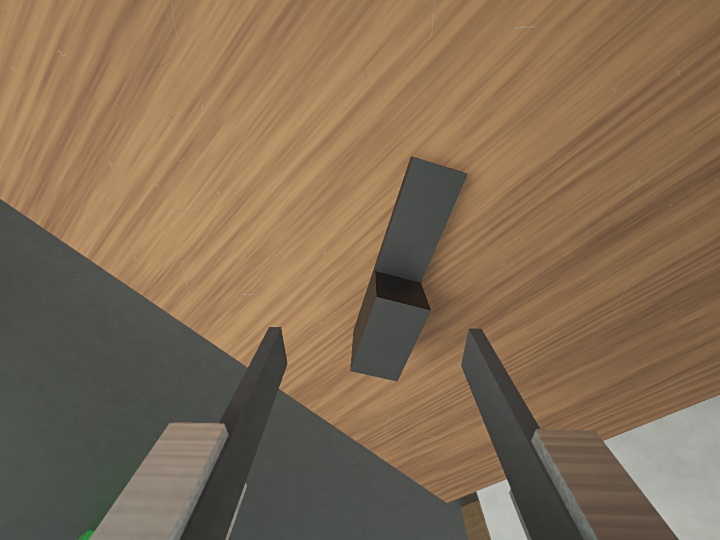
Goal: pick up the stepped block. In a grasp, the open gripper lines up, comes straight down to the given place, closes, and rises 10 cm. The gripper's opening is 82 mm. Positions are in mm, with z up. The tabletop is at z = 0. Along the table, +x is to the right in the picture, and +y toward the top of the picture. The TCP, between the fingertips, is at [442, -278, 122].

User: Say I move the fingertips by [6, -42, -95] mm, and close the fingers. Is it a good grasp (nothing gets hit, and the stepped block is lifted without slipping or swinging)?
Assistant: Yes.

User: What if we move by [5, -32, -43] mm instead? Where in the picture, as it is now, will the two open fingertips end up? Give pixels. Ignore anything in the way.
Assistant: [317, 336] and [443, 337]

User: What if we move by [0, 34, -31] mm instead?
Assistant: [293, 250] and [455, 250]
